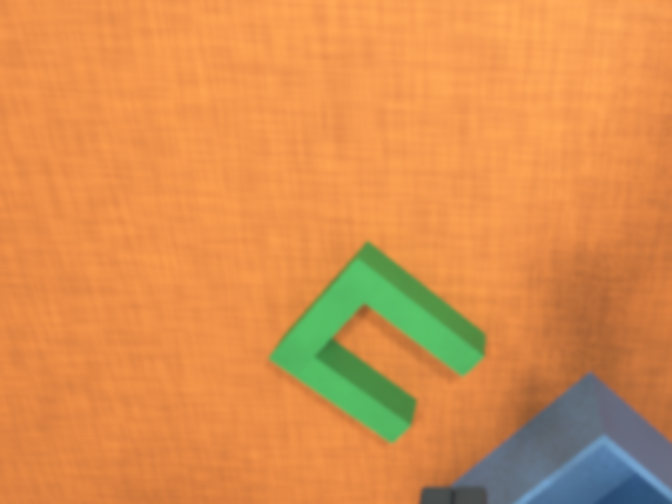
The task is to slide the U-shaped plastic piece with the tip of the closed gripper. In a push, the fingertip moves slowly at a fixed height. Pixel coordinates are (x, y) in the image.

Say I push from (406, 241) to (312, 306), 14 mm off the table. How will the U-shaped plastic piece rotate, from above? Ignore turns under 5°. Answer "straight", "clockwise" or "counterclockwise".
counterclockwise
